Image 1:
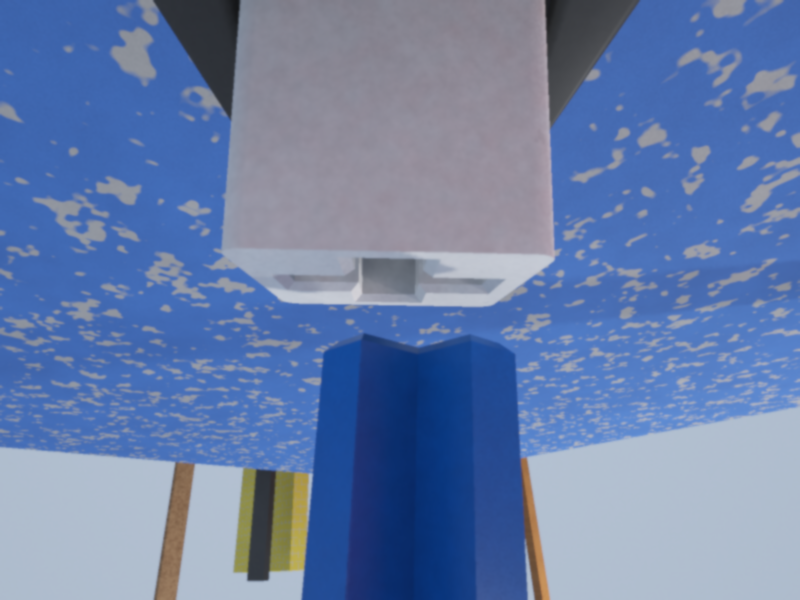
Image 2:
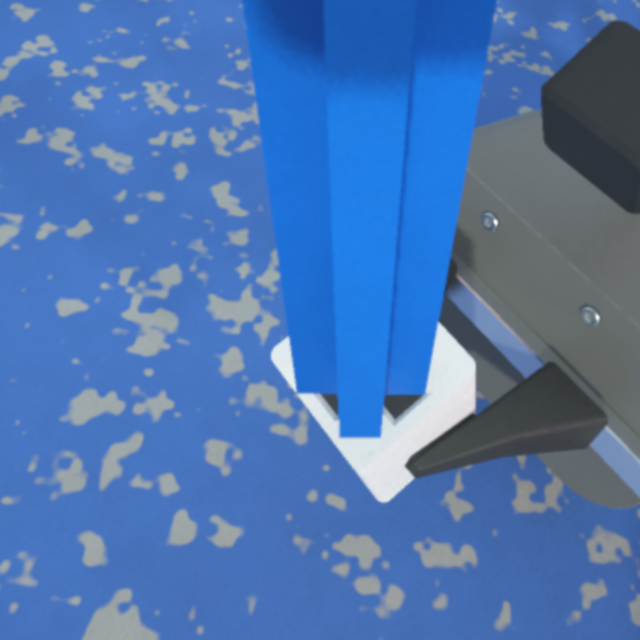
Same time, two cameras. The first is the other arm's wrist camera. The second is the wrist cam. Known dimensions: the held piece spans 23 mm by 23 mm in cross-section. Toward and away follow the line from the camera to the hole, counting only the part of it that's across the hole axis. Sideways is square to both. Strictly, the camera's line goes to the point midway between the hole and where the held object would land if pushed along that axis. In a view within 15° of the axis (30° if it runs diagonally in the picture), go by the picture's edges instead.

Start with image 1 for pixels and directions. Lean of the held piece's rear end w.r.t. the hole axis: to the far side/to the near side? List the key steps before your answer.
If it were straight, the held piece would be seen about 87° from end-on
It's seen about 76° from end-on
Its rear end leans 87 - 76 = 11° to the near side, so its tip points to the far side
So: near side

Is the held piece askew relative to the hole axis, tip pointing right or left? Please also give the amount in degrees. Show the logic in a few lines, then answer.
Tip at [419, 354]
20 mm back along its center line: [416, 534]
If it were straight, that would be at [418, 527]
The difference has a component of 3.0 px left
At about 8.91 px/mm, that's 3.0 / 8.91 = 0.3 mm
Its rear end leans asin(0.3 / 20) = 1° that way, so its tip points right
So: right, 1 degree

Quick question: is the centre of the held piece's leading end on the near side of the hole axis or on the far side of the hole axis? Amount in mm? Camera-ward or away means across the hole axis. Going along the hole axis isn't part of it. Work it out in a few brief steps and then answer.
Image 1: tip at [419, 354], hole at [388, 285]
Image 2: tip at [361, 378], hole at [371, 360]
Let g be the gap along the axis, d the offset away from image 1's camera, and s the offset to the right in image 1
s ≈ 3.8 mm
In image 1 it looks 8.5 mm out along the axis: 0.98 g + 0.19 d - 0.01 s = 8.5
In image 2 it looks -2.9 mm across the axis (right is positive): -0.94 d + 0.35 s = -2.9
Solving: g = 7.8 mm, d = 4.5 mm
So: far side, 4.5 mm
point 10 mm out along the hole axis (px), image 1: [387, 371]
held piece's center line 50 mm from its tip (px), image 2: [365, 213]
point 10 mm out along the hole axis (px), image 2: [365, 343]
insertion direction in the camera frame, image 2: [0.09, 0.52, 0.85]
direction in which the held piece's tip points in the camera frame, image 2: [-0.05, 0.63, 0.77]
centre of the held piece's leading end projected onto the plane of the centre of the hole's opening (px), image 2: [366, 390]
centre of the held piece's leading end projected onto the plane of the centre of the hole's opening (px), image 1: [420, 292]
